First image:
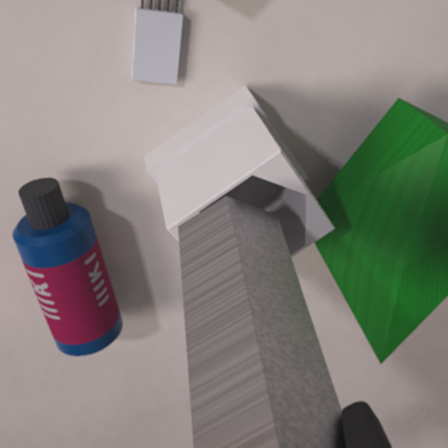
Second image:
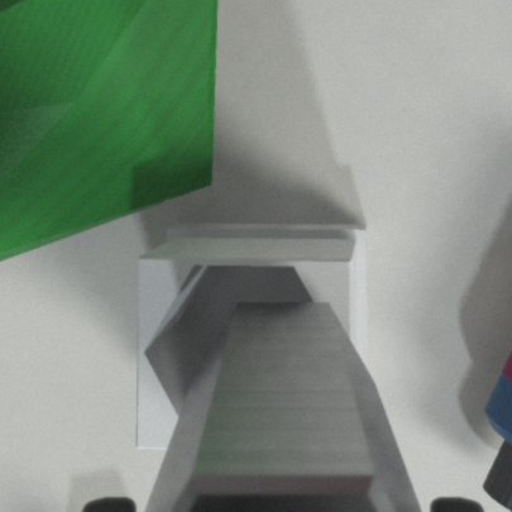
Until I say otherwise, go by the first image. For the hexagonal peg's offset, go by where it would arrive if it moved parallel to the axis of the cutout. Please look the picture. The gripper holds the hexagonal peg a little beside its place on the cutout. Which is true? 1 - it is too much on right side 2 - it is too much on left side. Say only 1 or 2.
2
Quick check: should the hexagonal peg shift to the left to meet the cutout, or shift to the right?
It should shift to the right.
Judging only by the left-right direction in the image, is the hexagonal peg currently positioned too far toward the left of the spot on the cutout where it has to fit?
Yes
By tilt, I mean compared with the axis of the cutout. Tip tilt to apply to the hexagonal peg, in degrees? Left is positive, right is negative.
+5°
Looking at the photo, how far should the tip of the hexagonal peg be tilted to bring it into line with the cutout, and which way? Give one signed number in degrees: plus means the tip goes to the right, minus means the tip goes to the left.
-5°
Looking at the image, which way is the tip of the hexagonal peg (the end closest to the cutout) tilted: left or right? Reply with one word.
right
